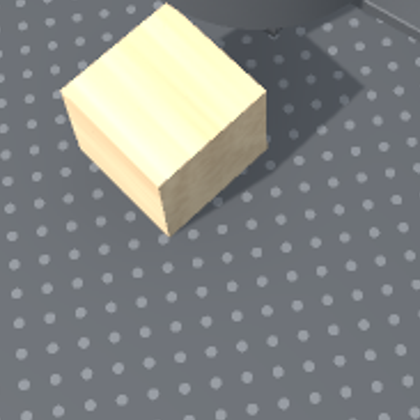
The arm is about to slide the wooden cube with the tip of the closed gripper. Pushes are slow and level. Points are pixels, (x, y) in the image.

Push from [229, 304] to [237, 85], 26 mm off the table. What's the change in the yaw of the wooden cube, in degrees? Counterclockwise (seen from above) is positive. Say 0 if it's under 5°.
34

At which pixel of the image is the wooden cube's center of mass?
[168, 120]
